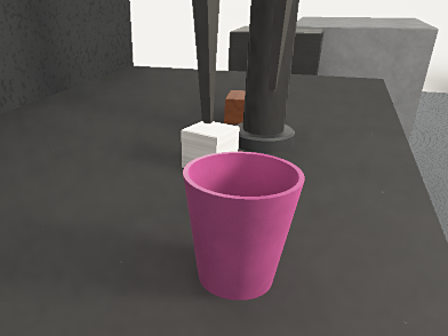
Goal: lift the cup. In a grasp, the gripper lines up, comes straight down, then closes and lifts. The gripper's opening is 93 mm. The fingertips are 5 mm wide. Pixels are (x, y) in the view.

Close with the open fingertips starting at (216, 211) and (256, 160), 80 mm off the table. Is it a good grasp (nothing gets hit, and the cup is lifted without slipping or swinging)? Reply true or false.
true
